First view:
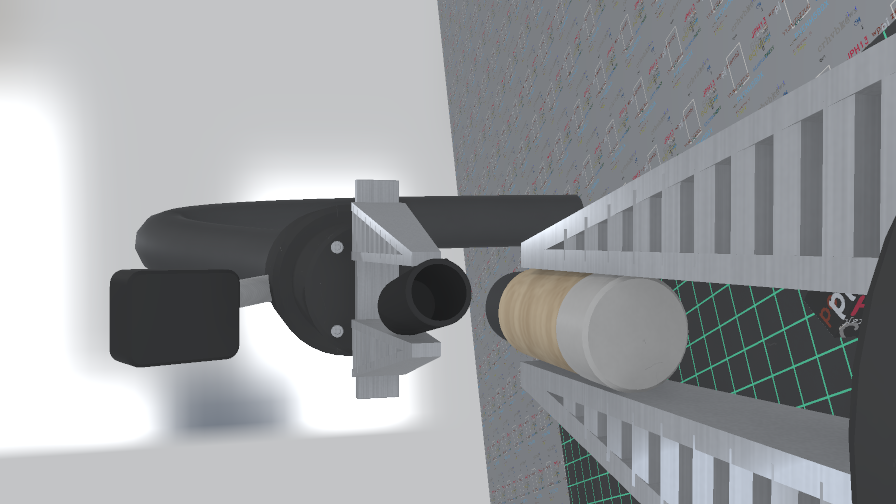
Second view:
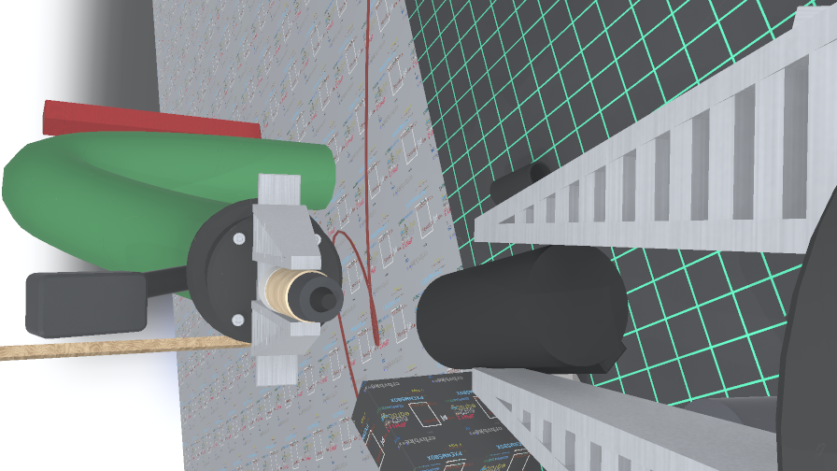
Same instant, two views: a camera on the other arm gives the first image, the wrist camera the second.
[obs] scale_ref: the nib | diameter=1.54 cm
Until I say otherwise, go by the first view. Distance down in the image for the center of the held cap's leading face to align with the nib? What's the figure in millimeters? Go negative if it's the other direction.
-0.9

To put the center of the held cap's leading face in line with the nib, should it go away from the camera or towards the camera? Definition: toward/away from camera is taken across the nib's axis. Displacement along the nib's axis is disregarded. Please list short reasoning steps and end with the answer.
The first view: leading end at (439, 292), nib at (506, 304)
The second view: leading end at (458, 320), nib at (329, 301)
Let g be the gap along the axis, d the offset away from the first view's camera, and s the offset downward in the first view
s ≈ 0.9 mm
In the first view it looks 19.8 mm out along the axis: 0.36 g - 0.93 d + 0.01 s = 19.8
In the second view it looks 27.0 mm out along the axis: 0.34 g + 0.81 d - 0.47 s = 27.0
Solving: g = 68.3 mm, d = 5.2 mm
So: towards

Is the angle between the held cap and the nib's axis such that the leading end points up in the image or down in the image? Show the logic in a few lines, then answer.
Leading end at (439, 292)
30 mm back along its center line: (414, 303)
If it were straight, that would be at (414, 286)
The difference has a component of 16.7 px down in the image
At about 3.04 px/mm, that's 16.7 / 3.04 = 5.5 mm
Its tail end leans asin(5.5 / 30) = 11° that way, so its leading end points up in the image
So: up

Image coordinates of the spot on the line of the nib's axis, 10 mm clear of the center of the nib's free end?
(490, 300)

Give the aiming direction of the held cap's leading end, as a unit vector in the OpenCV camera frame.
[0.29, -0.17, -0.94]

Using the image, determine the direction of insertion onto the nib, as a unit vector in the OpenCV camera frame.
[0.28, 0.02, -0.96]

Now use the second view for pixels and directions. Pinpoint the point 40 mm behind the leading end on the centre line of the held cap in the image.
(577, 302)

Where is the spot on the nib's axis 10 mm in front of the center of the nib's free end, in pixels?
(340, 304)

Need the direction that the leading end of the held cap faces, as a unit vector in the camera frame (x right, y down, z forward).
[-0.42, 0.18, 0.89]

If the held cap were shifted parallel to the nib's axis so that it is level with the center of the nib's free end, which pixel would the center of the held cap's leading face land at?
(345, 293)

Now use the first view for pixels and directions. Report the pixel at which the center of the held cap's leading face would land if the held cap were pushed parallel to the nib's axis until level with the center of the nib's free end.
(529, 313)

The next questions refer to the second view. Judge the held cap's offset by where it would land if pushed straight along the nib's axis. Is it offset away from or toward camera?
Away
